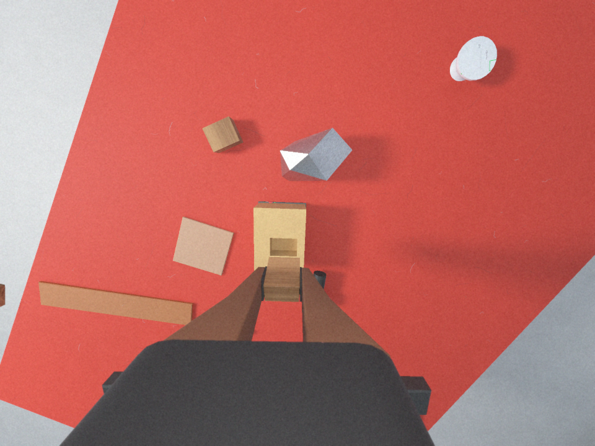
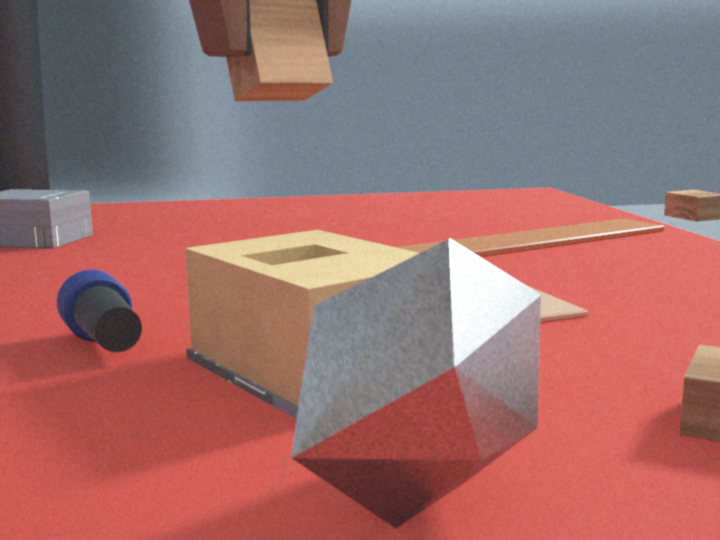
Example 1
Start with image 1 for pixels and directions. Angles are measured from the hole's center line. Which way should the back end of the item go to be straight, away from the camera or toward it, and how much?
Toward the camera, 19 degrees.
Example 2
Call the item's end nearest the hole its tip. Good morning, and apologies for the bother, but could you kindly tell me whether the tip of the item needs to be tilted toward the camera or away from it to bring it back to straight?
Away
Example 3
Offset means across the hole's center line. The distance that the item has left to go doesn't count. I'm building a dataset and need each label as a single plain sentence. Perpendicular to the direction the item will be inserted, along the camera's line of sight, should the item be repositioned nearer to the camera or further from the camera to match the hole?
It should be repositioned further from the camera.
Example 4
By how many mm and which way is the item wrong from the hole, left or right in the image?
3 mm right
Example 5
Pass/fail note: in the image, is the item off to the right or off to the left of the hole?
Off to the right
